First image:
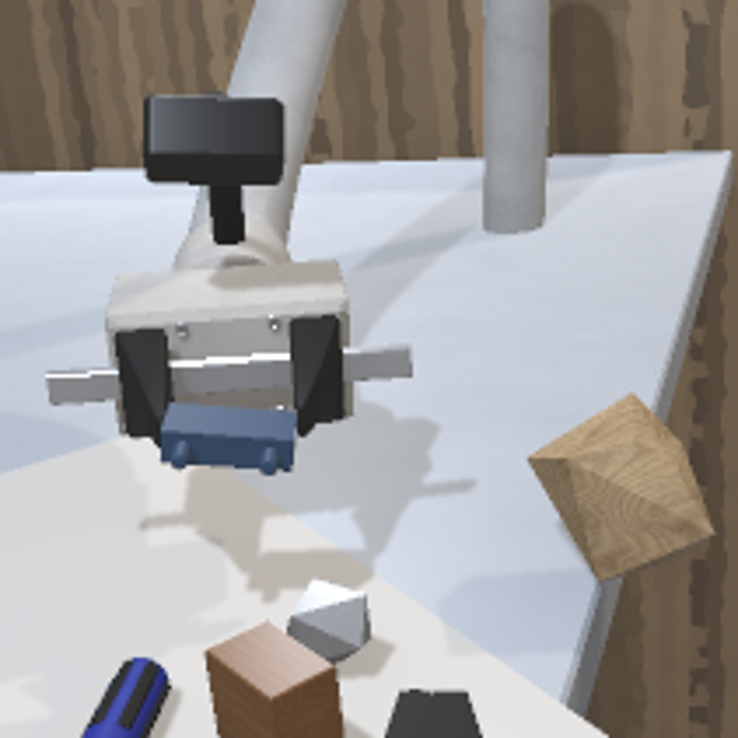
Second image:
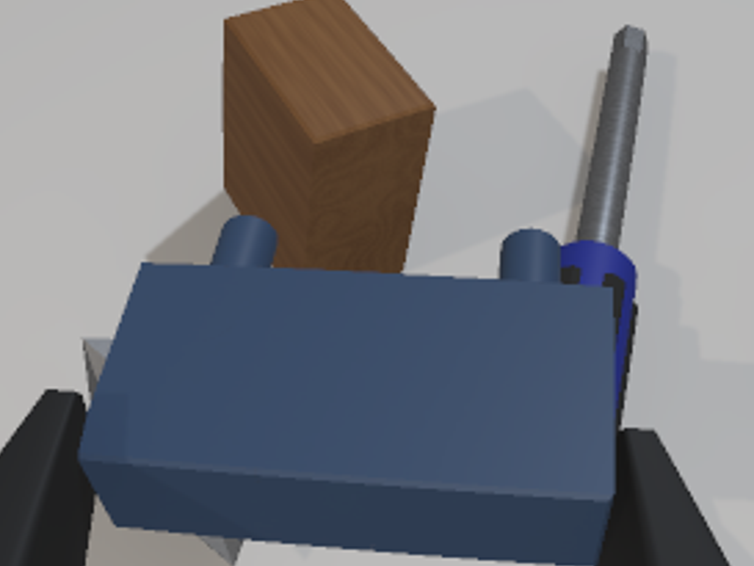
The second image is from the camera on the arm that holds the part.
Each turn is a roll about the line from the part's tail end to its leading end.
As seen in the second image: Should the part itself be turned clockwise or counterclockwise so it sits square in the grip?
Clockwise

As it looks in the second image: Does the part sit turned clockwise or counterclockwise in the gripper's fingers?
Counterclockwise
